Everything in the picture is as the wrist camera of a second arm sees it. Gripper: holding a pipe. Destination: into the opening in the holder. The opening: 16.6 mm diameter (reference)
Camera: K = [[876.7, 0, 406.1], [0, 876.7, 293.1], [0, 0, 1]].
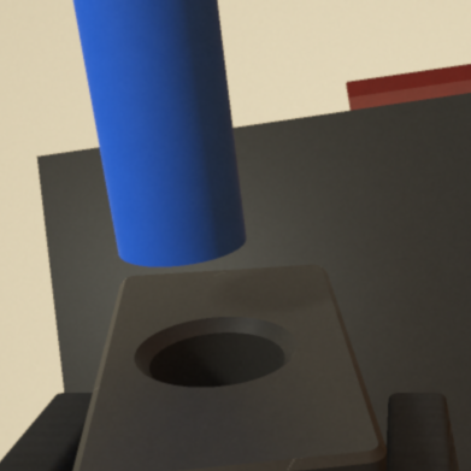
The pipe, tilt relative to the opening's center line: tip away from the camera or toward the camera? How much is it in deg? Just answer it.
Toward, 0.9°
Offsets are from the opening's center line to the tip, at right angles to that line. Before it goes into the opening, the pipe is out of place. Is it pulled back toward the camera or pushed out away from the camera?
Pushed out
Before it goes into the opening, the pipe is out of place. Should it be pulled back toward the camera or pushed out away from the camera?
Pulled back
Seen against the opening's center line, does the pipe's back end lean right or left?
Left
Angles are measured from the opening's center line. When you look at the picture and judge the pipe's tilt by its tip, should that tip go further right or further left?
The tip should go further left.
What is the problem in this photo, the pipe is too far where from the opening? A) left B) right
A
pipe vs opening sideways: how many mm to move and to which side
3.0 mm, right
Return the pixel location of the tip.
(183, 244)
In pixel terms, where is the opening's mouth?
(217, 349)
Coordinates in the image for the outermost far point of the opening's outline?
(213, 322)
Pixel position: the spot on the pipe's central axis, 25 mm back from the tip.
(153, 44)
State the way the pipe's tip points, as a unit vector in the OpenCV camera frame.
[0.05, 0.92, 0.38]
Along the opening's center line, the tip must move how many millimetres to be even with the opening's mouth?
10.5 mm
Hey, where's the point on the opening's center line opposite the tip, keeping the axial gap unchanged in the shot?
(210, 270)
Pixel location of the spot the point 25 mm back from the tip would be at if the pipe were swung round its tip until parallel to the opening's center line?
(164, 44)
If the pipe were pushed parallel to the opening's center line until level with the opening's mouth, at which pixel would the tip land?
(190, 319)
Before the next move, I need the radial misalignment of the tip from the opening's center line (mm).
10.4 mm
